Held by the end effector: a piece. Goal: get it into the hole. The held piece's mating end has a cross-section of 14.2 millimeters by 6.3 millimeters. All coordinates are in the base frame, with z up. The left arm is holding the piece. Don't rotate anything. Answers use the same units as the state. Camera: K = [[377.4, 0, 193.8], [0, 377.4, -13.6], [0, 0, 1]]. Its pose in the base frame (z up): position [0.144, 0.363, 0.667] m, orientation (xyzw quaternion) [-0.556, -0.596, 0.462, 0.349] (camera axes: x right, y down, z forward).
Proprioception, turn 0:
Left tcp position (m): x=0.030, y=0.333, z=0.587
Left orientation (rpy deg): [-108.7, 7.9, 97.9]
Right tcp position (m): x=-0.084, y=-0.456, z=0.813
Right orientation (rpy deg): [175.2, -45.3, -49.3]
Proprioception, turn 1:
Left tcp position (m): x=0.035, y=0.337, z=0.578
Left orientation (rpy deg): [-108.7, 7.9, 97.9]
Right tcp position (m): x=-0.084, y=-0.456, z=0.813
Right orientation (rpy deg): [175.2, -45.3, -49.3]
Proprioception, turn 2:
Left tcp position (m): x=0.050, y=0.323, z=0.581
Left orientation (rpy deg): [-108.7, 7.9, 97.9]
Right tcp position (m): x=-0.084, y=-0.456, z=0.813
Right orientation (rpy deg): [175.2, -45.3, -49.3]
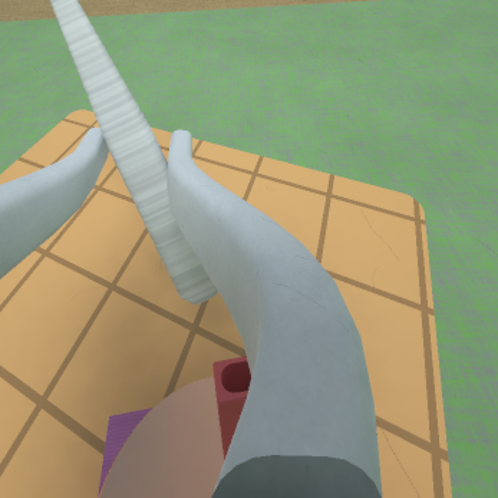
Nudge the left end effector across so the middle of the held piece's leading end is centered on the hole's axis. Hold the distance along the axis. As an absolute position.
x=0.060, y=0.335, z=0.585

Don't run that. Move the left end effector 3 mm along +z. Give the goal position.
x=0.050, y=0.323, z=0.584
